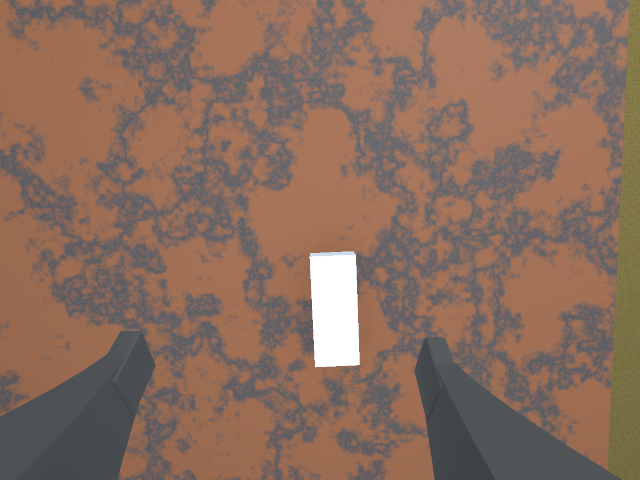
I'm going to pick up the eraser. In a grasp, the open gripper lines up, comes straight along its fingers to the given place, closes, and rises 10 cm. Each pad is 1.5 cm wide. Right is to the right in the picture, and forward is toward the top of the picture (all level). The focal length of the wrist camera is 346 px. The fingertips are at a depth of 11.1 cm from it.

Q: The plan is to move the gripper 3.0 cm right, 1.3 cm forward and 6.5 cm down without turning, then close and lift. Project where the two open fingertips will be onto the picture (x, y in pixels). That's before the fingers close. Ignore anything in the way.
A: [271, 269] and [441, 273]

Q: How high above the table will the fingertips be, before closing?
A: 1.0 cm

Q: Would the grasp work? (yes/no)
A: yes

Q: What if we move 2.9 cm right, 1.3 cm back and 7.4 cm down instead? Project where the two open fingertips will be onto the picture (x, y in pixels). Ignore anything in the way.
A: [271, 313] and [431, 316]
